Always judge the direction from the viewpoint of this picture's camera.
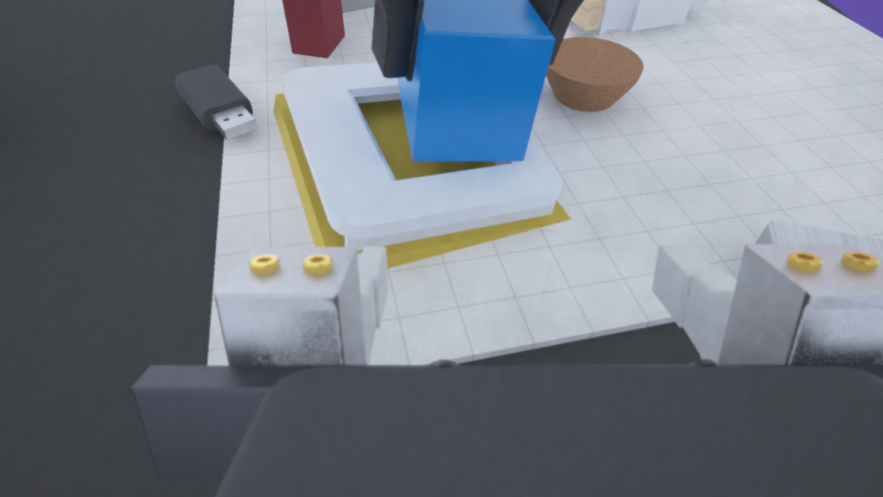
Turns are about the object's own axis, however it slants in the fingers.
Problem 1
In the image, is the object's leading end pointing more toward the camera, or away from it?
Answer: away
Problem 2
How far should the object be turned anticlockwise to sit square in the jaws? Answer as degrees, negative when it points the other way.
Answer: 12
